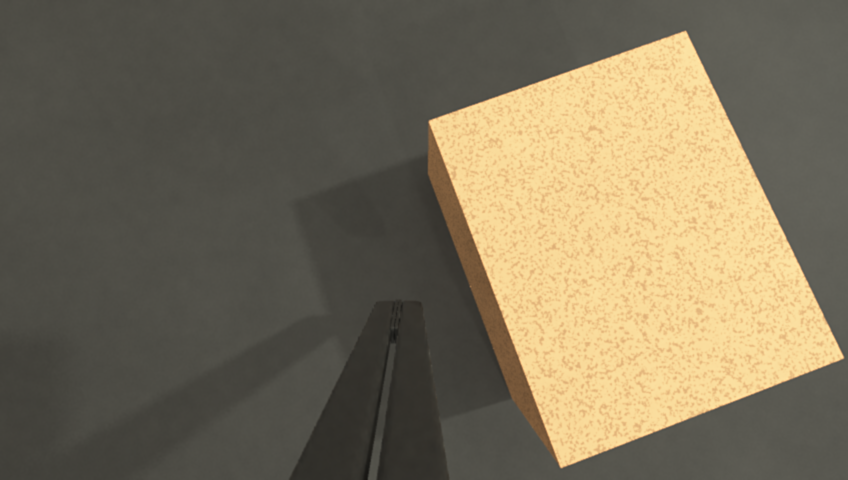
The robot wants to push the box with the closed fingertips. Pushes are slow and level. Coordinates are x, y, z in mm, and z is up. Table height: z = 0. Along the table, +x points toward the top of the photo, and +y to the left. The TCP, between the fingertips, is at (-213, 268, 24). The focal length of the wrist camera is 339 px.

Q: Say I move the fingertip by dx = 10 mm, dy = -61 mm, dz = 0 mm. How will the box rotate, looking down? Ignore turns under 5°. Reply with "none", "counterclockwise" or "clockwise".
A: counterclockwise
